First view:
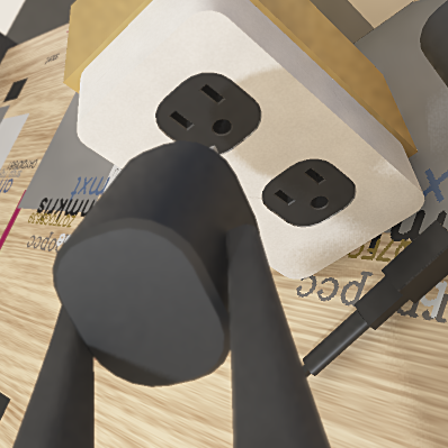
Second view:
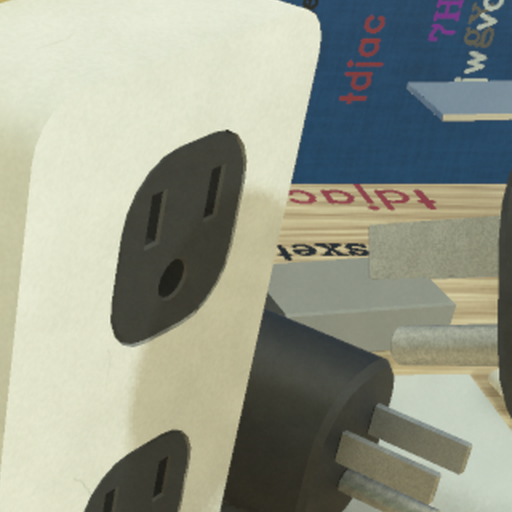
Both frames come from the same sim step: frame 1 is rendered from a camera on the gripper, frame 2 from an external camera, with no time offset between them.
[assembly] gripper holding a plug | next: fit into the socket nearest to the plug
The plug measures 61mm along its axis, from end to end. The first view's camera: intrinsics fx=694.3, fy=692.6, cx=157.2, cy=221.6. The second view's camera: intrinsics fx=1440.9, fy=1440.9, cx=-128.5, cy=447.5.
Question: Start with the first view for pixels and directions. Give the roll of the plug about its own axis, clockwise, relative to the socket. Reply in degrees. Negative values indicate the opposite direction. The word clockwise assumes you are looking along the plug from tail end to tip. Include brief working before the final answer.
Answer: Across its tip, its midline runs from (190, 154) to (216, 208)
Matched to the socket, that would run from (182, 158) to (224, 204)
So it's rolled about 18° clockwise
Answer: 18

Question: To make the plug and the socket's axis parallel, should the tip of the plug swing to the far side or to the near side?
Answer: near side

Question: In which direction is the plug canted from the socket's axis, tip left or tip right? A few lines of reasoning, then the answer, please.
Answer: Tip at (203, 181)
50 mm back along its center line: (154, 281)
If it were straight, that would be at (222, 343)
The difference has a component of 57.5 px left
At about 4.89 px/mm, that's 57.5 / 4.89 = 11.8 mm
Its tail end leans asin(11.8 / 50) = 14° that way, so its tip points right
Answer: right

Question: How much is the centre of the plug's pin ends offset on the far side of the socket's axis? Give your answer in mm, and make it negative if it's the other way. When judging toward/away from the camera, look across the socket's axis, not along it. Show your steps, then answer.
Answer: The first view: tip at (203, 181), socket at (208, 117)
The second view: tip at (398, 296), socket at (179, 240)
Let g be the gap along the axis, d the offset away from the first view's camera, and s the offset to the right in the first view
s ≈ -3.7 mm
In the first view it looks 16.3 mm out along the axis: 0.62 g + 0.79 d + 0.01 s = 16.3
In the second view it looks 26.2 mm out along the axis: 0.87 g - 0.06 d + 0.49 s = 26.2
Solving: g = 31.9 mm, d = -4.4 mm
Answer: -4.4

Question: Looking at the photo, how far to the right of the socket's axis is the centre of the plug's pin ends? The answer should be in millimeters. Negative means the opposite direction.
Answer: -3.7

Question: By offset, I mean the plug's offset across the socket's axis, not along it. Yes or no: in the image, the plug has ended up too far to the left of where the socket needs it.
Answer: Yes
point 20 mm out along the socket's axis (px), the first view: (215, 161)
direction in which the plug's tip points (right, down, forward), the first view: [0.25, -0.45, 0.86]
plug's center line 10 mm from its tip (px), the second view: (479, 293)
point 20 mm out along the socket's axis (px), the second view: (306, 297)
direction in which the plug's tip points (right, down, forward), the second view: [-0.65, -0.05, 0.76]
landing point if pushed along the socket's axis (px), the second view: (184, 204)
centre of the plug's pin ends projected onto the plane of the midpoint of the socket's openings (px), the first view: (194, 107)

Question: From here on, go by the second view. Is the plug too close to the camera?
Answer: Yes.

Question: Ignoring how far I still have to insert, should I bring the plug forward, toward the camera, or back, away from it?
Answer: I should bring it back.
